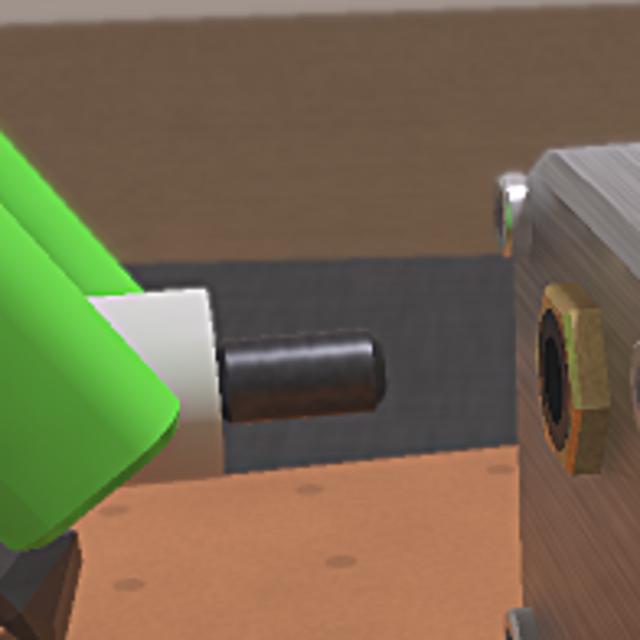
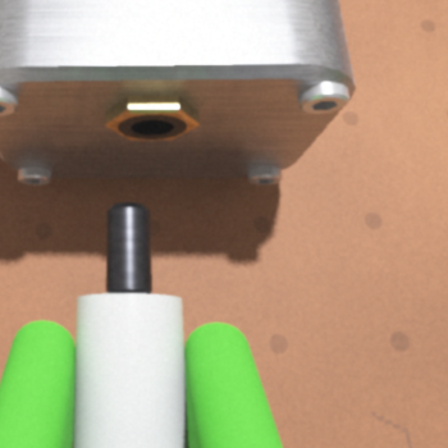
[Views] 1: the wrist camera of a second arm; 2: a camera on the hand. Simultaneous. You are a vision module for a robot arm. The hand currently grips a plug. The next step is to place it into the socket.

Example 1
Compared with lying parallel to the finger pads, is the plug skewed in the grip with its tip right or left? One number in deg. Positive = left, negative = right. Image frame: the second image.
0
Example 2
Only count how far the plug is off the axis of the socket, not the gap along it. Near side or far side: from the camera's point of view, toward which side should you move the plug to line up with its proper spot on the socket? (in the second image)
Far side
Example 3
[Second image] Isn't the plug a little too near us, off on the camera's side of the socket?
Yes
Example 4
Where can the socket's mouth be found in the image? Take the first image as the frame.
(554, 380)
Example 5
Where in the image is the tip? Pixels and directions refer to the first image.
(381, 369)
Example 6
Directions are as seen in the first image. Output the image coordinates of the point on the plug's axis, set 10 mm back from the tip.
(229, 382)
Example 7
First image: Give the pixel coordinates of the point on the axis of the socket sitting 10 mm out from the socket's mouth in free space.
(401, 393)
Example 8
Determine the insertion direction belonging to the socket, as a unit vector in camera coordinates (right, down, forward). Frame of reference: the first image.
[0.99, -0.10, 0.12]
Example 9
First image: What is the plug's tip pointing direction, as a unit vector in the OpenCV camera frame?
[0.99, -0.10, 0.12]
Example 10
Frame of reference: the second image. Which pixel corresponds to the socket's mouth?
(152, 127)
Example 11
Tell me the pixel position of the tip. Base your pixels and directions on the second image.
(128, 205)
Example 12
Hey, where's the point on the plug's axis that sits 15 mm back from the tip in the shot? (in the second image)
(129, 335)
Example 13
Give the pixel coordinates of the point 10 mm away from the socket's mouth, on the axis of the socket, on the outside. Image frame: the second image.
(154, 201)
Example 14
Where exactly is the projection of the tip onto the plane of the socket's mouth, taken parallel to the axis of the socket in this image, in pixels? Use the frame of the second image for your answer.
(127, 125)
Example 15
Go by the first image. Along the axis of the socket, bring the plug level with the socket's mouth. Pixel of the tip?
(543, 355)
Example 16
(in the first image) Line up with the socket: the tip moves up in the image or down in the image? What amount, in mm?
1.7 mm down
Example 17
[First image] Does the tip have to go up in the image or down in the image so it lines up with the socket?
Down
